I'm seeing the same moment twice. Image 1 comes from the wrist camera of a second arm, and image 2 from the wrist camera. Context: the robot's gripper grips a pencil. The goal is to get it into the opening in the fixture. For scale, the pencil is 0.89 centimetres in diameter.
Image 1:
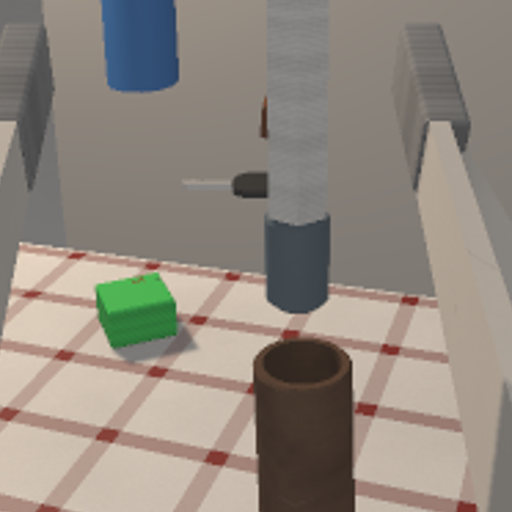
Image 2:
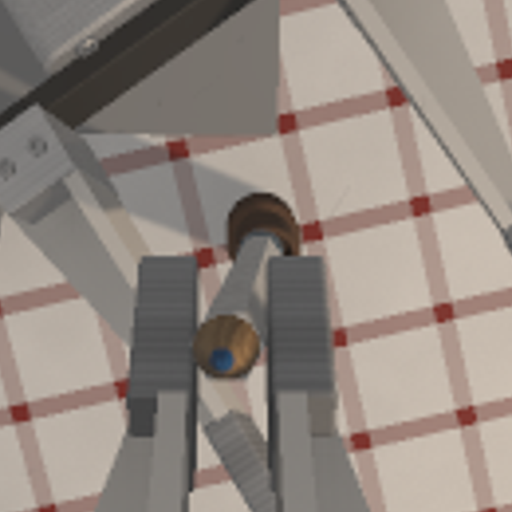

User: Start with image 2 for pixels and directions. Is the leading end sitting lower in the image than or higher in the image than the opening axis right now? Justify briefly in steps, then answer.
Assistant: Leading end at [261, 250], opening at [267, 259]
Gap along the axis ≈ 12.0 mm
Pushed straight in, it lands at [260, 244]
Its miss has a component of 15.8 px toward the top of the picture
Scale that way ≈ 4.6 px/mm
Offset = 15.8 / 4.6 = 3.4 mm
=> higher
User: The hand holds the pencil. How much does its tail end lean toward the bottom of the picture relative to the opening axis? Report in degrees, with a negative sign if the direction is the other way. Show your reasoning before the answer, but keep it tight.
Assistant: Leading end at [261, 250]
50 mm back along its center line: [252, 276]
If it were straight, that would be at [267, 284]
The difference has a component of 8.3 px toward the top of the picture
At about 5.79 px/mm, that's 8.3 / 5.79 = 1.4 mm
Its tail end leans asin(1.4 / 50) = 2° that way, so its leading end points toward the bottom of the picture
=> -2
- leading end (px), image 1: [297, 300]
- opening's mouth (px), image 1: [302, 361]
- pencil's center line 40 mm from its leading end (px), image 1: [297, 24]
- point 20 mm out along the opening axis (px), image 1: [298, 236]
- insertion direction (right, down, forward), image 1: [0.05, 0.96, 0.26]
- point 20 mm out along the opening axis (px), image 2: [269, 272]
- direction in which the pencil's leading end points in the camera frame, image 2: [0.05, -0.15, 0.99]
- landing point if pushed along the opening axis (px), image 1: [299, 376]
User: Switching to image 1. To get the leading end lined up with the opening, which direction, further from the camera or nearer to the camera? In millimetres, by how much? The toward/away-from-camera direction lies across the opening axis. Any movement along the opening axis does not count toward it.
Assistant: further, 3.7 mm
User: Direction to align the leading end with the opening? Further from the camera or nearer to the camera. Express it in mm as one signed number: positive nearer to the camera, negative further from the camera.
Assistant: -3.7
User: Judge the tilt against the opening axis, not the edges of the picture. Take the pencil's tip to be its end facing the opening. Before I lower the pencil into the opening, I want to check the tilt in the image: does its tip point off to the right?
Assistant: No
